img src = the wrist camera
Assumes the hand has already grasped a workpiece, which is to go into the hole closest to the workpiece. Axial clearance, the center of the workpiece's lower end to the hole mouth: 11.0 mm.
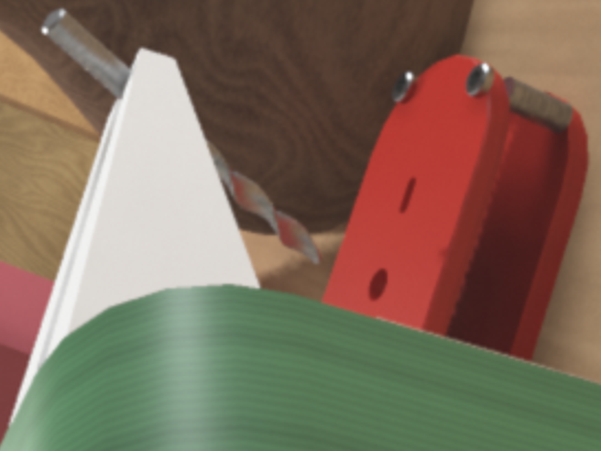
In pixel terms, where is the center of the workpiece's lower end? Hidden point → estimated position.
(315, 255)
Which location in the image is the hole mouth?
(377, 284)
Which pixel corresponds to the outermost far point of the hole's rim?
(370, 281)
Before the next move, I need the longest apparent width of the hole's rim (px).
35 px
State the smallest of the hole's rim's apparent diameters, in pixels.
16 px
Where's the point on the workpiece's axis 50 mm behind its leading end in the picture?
(90, 53)
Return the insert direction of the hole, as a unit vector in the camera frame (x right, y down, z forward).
[0.89, 0.39, 0.23]
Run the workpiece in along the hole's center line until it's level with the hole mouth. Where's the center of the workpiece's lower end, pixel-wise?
(376, 280)
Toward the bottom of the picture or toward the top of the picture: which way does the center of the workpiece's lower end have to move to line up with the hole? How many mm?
0 mm
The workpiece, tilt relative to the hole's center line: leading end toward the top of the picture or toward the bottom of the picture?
down
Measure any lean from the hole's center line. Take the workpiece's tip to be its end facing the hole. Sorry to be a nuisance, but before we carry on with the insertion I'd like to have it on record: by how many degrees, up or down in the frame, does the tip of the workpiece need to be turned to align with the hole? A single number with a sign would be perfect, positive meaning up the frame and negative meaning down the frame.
+16.3°
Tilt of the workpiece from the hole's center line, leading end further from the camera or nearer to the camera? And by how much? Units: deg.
further, 12.4 degrees
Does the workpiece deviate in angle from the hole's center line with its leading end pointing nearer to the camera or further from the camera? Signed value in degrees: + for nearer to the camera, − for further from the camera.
-12.4
